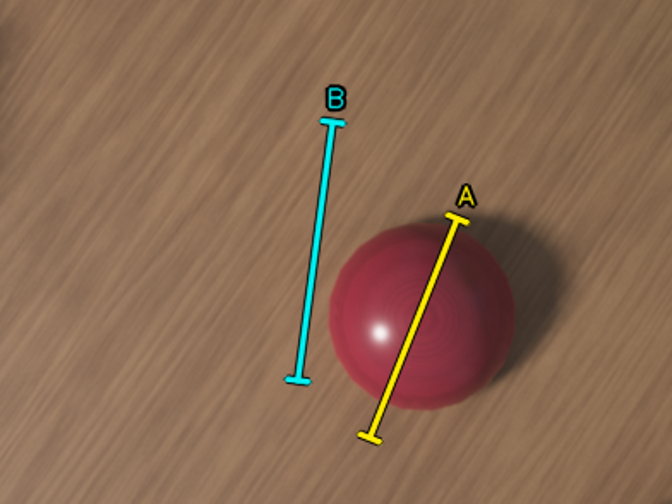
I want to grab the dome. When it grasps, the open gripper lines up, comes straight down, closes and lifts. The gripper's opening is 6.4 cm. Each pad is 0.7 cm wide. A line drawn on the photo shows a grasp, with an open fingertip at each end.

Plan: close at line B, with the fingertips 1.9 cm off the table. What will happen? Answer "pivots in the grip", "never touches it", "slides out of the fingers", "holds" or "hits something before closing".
never touches it
